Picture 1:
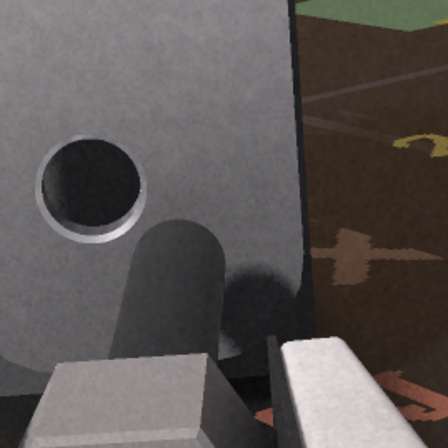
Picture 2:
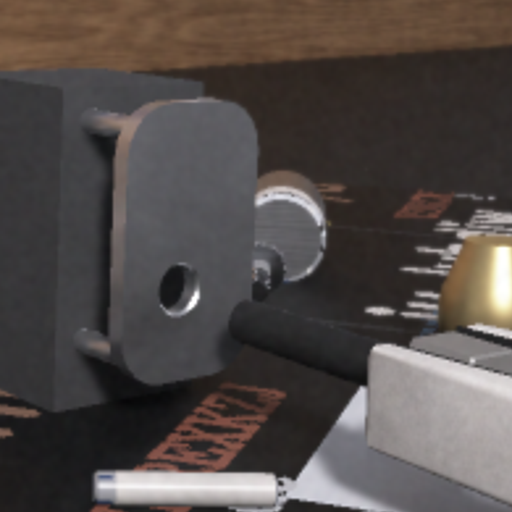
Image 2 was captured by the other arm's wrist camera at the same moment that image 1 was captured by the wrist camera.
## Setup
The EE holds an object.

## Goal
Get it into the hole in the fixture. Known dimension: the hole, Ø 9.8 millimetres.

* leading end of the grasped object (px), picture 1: (178,264)
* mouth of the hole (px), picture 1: (90,189)
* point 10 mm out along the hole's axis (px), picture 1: (85,216)
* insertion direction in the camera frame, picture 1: [0.02, -0.38, 0.92]
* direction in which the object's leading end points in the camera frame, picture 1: [0.07, -0.39, 0.92]
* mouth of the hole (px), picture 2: (179,289)
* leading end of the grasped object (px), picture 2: (245,321)
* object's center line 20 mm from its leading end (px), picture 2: (314,344)
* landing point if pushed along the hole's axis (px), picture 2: (208,309)
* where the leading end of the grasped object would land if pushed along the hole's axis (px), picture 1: (179,233)

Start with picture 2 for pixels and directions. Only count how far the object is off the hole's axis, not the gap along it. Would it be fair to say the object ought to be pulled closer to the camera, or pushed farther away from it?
pulled

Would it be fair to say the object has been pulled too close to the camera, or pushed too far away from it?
pushed

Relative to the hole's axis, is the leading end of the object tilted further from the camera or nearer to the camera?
further

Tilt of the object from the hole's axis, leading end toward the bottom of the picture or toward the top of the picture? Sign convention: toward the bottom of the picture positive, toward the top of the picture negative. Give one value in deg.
-1.3

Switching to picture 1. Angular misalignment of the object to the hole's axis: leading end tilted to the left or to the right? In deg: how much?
2.5° right

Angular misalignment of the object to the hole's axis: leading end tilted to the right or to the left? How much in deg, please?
2.5° right
